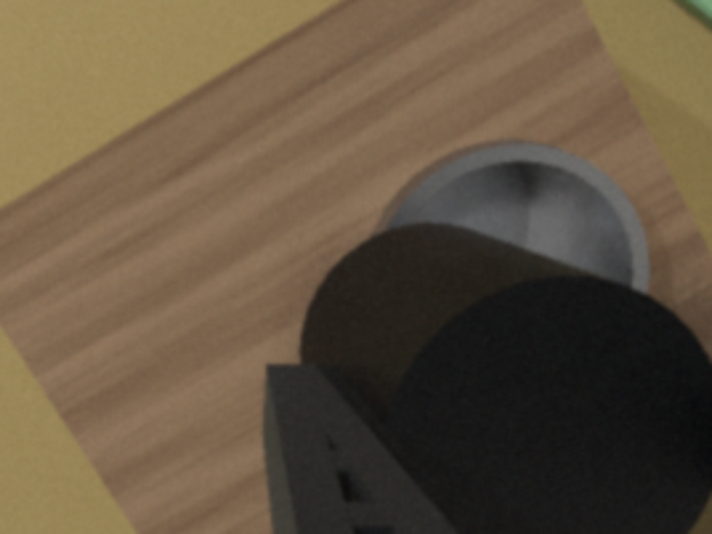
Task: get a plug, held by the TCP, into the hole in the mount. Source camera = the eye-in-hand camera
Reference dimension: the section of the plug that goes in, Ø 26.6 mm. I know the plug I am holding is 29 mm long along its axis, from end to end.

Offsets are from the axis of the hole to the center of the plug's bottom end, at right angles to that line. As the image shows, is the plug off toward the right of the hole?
No
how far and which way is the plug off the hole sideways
13.5 mm left
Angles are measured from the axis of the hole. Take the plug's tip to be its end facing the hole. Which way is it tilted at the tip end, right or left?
left
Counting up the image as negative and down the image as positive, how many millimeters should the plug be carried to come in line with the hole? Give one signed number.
-2.7 mm
